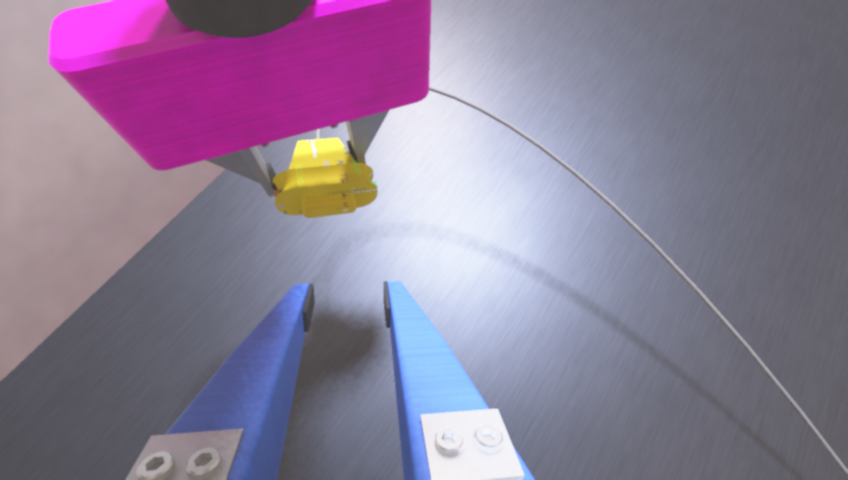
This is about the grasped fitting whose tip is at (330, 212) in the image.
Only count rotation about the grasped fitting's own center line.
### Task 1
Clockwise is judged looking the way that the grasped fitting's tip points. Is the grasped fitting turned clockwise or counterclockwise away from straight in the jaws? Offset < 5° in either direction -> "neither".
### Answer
counterclockwise

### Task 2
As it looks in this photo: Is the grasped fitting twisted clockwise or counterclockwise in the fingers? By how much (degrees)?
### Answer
clockwise, 9°
